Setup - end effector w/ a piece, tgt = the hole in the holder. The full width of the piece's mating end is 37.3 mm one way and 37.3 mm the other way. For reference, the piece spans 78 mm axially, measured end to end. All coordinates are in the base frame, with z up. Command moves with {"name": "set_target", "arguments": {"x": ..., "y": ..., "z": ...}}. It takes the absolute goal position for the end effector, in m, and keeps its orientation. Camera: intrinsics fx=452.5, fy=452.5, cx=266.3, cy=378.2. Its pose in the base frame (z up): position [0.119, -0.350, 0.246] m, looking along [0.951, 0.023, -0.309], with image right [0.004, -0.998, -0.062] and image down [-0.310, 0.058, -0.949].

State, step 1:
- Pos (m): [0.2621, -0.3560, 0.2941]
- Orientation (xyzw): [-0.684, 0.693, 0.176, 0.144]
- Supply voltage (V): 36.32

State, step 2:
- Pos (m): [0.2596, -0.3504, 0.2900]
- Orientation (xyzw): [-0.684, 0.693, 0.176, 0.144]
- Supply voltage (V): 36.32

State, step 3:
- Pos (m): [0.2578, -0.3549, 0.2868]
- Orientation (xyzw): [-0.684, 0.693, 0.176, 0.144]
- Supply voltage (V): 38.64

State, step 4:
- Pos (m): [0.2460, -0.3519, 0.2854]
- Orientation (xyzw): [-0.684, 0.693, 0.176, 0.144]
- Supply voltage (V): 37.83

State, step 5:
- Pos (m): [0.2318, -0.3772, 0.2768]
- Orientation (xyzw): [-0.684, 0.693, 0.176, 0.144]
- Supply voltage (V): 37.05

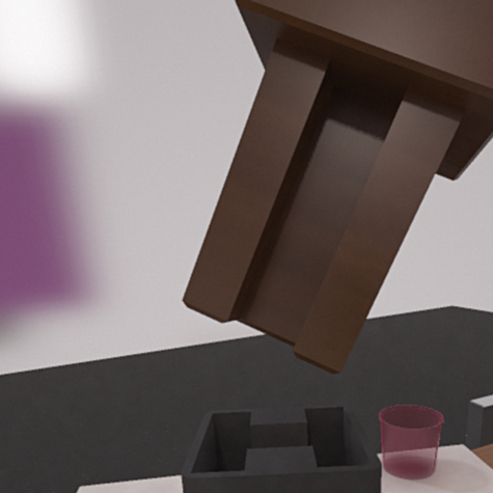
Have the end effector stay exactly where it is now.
{"name": "set_target", "arguments": {"x": 0.2318, "y": -0.3772, "z": 0.2768}}

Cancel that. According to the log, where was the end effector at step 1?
[0.2621, -0.3560, 0.2941]
